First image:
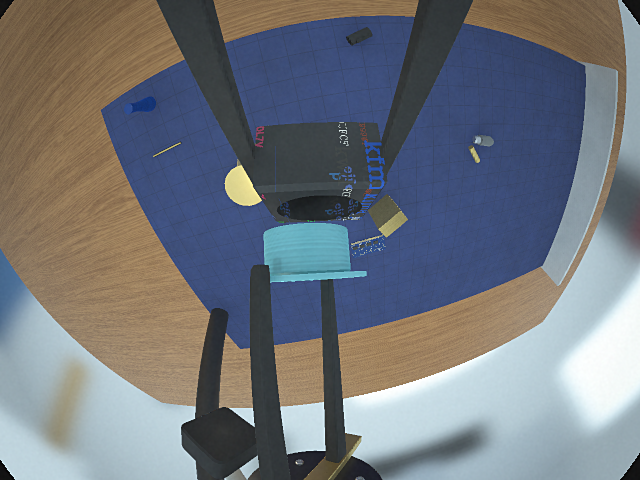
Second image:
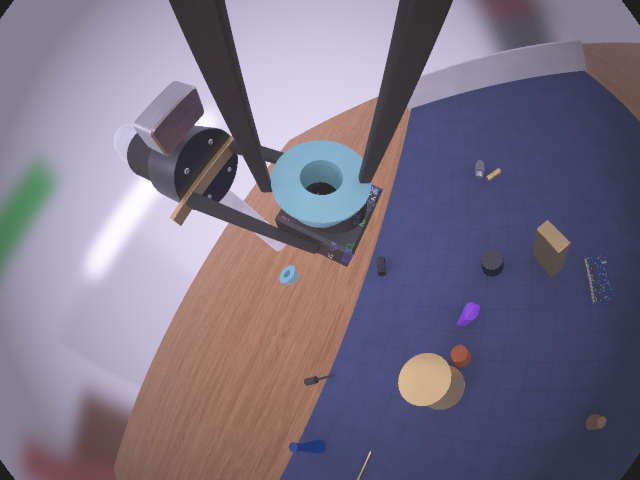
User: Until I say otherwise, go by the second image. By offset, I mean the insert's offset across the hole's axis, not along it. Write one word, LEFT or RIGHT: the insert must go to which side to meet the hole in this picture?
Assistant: RIGHT
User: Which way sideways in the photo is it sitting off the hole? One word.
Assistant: left
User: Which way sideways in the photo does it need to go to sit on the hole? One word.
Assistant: right
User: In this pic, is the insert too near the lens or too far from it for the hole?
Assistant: Too near
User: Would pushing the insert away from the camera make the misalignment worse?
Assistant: No
